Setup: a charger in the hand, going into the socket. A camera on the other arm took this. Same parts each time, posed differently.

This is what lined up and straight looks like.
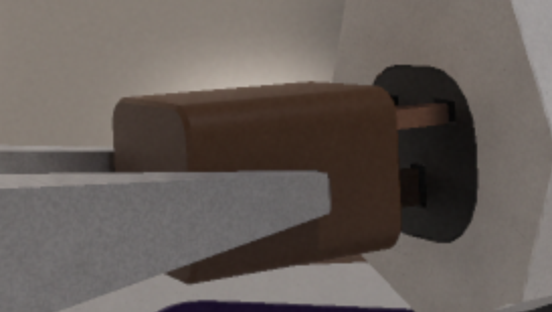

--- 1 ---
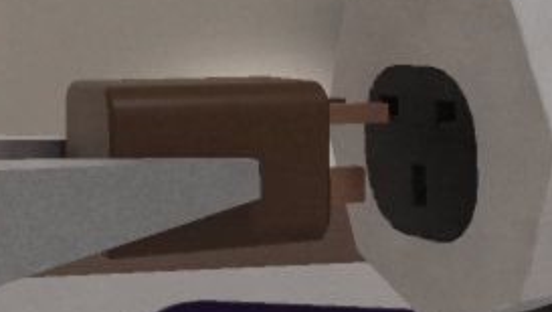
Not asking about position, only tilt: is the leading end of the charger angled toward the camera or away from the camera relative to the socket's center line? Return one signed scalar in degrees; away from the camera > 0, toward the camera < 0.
-5
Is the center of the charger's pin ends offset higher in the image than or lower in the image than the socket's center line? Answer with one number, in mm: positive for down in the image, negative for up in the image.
-1.9
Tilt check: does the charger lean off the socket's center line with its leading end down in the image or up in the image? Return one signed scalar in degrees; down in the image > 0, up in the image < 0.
4
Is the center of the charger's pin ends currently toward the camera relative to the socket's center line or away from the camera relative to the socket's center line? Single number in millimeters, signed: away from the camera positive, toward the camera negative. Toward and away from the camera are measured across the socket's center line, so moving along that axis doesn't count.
9.8
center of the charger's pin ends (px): [362, 150]
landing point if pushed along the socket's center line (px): [392, 146]

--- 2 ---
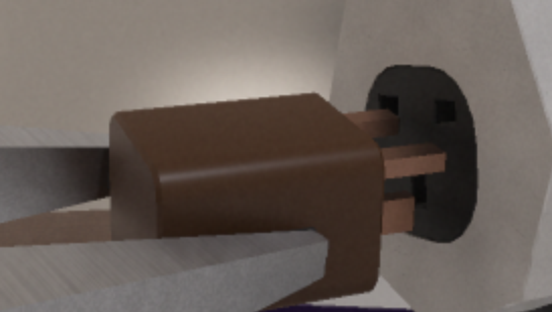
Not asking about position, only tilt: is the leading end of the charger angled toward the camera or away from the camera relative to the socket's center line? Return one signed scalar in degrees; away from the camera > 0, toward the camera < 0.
-8
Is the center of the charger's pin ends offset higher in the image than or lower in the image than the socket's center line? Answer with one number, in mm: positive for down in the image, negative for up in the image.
5.7
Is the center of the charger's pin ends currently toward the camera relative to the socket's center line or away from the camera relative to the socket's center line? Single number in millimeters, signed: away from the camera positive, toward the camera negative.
-2.7
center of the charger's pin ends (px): [413, 178]
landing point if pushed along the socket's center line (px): [427, 176]

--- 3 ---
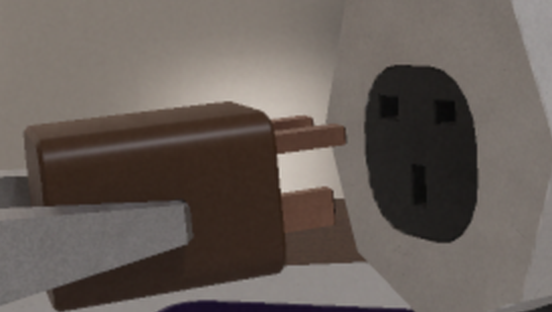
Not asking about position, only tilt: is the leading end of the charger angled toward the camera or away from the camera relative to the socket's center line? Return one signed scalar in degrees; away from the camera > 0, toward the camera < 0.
-12
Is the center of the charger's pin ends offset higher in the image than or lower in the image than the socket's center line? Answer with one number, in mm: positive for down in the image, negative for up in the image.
1.7
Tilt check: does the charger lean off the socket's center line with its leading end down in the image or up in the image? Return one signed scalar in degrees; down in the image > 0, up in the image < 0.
-1
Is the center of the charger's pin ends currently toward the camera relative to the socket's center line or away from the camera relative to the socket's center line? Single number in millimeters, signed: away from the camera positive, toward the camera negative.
7.4
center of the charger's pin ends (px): [329, 171]
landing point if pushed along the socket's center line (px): [400, 162]

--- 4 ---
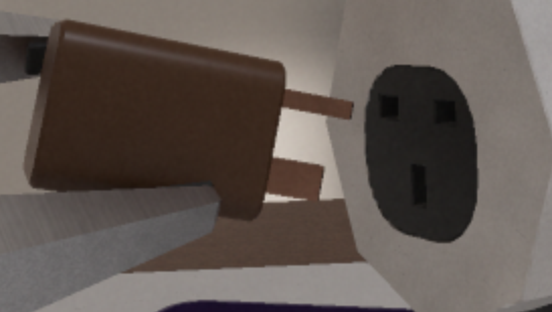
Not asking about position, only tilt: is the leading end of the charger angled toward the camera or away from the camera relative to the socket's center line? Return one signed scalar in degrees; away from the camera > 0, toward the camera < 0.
-12
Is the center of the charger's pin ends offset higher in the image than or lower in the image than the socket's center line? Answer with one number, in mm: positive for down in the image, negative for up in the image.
-3.0
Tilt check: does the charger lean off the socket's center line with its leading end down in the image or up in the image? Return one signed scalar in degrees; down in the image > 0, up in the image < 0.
16
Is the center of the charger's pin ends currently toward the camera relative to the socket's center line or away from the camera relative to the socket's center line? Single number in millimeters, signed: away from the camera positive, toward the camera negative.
9.7
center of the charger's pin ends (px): [326, 150]
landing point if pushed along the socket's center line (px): [392, 142]
